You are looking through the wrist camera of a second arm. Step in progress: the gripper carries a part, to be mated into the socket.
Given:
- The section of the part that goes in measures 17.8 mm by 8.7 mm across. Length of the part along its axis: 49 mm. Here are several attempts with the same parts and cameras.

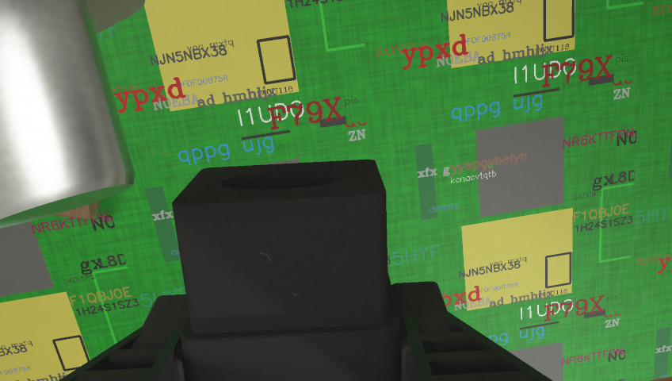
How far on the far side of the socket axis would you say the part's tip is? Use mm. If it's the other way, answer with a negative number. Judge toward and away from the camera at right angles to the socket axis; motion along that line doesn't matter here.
-19.8
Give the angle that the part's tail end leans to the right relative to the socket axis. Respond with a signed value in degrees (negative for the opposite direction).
-7
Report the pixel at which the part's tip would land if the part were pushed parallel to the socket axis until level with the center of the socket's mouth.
(69, 267)
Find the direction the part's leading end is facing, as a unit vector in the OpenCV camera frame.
[0.27, 0.96, 0.00]

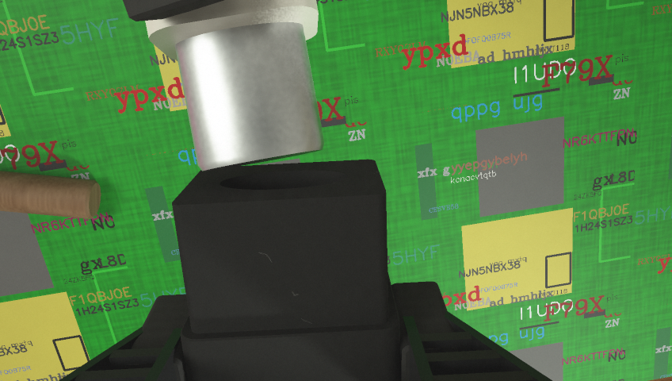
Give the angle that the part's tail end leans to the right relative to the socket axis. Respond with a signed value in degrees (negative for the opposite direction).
-5
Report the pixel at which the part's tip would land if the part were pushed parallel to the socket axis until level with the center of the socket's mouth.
(264, 180)
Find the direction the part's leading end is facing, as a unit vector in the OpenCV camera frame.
[0.18, 0.98, 0.03]

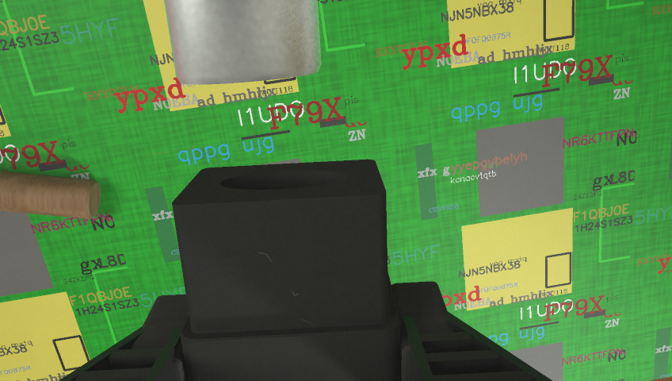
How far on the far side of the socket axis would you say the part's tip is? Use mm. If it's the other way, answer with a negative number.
-4.3
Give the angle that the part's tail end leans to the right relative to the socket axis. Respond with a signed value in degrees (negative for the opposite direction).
0
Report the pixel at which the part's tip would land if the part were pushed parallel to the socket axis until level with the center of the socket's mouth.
(262, 190)
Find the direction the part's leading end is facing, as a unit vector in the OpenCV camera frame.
[0.05, 0.93, 0.35]

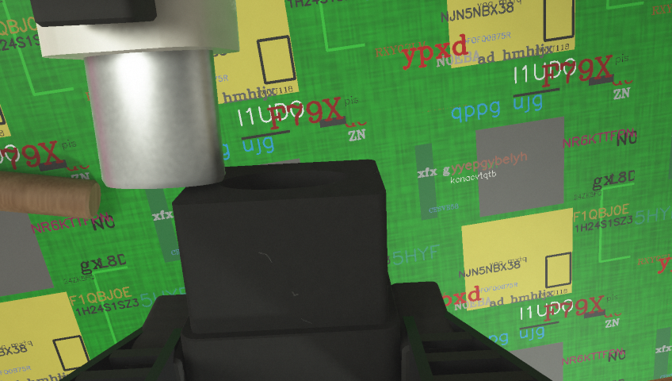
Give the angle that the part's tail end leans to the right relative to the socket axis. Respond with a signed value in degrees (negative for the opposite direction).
1
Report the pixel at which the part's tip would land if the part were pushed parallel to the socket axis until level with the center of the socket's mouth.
(164, 186)
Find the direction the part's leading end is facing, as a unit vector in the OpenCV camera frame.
[0.05, 0.98, 0.21]

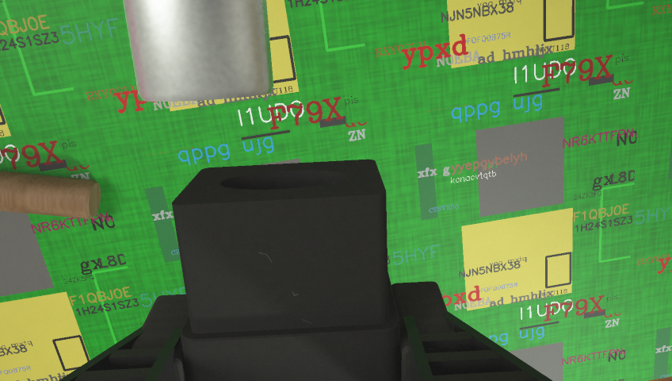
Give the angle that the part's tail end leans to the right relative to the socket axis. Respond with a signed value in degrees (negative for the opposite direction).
0
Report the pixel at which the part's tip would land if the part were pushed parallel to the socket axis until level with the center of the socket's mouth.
(218, 183)
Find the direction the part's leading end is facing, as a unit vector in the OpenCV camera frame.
[0.05, 0.95, 0.30]

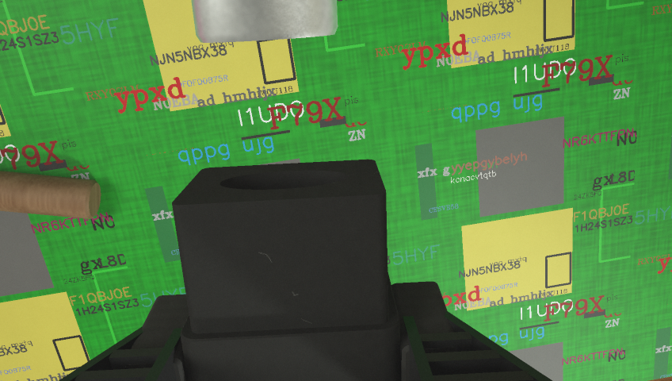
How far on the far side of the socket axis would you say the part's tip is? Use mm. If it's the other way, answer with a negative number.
-1.9
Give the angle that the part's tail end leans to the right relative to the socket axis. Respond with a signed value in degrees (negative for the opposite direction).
0
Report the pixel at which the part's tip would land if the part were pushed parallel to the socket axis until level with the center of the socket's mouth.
(281, 183)
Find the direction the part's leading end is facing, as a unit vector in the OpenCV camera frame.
[0.05, 0.94, 0.34]

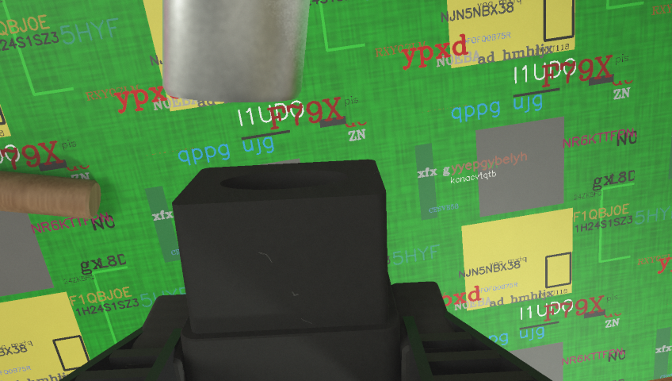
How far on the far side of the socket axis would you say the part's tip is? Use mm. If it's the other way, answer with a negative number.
-3.9
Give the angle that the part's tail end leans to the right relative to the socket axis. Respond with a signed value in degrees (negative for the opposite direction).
9
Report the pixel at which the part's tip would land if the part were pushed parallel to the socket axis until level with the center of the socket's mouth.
(246, 191)
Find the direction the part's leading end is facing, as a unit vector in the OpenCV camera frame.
[-0.12, 0.93, 0.36]
